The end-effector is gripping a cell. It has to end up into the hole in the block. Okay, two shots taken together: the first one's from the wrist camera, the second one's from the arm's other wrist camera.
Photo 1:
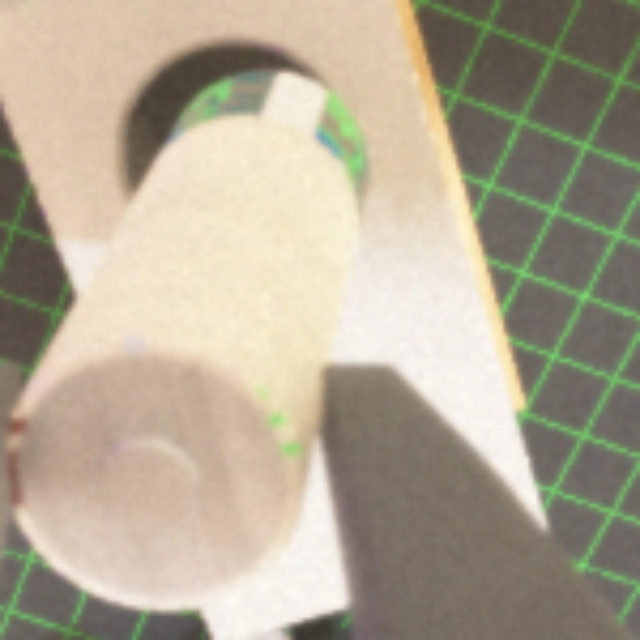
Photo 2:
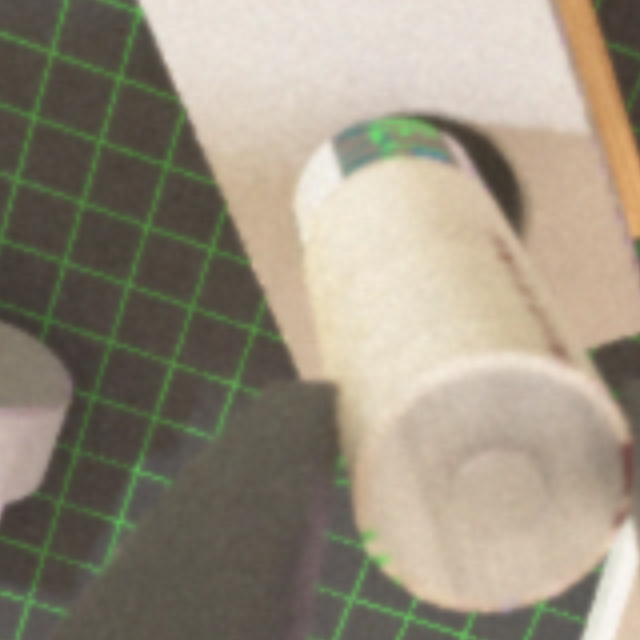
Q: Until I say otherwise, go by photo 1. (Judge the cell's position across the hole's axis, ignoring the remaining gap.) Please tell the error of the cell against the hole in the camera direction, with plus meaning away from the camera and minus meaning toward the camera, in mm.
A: +1.8 mm
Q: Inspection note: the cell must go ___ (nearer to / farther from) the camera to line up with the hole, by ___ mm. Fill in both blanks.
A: Nearer to, 1.8 mm
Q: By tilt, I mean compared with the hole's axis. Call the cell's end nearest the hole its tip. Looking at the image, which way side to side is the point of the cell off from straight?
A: Right
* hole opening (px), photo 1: [231, 153]
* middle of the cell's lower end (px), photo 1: [267, 169]
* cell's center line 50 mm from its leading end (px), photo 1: [195, 363]
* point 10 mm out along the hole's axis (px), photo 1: [234, 182]
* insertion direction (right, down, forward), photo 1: [0.00, -0.43, 0.90]
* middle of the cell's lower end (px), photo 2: [389, 210]
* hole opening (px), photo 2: [423, 216]
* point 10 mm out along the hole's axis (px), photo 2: [420, 245]
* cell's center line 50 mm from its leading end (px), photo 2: [456, 383]
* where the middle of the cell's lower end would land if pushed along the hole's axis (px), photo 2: [389, 205]
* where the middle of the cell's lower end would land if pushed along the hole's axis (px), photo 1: [267, 164]
